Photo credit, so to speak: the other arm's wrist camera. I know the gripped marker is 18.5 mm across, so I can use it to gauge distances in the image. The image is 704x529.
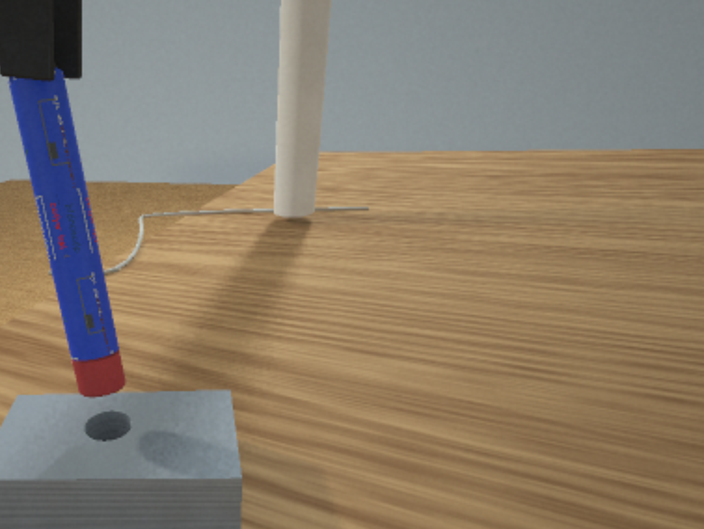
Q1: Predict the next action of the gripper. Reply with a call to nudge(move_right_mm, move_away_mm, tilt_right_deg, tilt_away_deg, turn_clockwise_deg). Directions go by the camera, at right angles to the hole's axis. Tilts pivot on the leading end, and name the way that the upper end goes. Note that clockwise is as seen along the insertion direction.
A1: nudge(-0.1, 0.0, 4, -16, 0)
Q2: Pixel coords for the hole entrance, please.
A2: [108, 425]
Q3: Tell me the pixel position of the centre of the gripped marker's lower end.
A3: [103, 389]
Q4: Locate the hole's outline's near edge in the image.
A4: [110, 440]
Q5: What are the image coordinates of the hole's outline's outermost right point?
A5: [131, 421]
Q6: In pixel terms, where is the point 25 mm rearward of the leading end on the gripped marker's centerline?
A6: [89, 327]
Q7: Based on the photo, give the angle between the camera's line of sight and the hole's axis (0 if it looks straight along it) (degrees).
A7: 53
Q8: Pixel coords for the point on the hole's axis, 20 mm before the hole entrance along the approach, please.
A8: [102, 384]
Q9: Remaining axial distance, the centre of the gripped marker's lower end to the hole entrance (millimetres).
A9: 17.5 mm
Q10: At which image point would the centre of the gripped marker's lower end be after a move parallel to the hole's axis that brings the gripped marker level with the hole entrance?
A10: [108, 425]
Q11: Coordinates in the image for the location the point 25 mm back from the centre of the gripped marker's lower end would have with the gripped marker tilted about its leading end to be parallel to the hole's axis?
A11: [94, 332]
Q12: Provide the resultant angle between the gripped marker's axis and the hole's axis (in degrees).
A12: 16
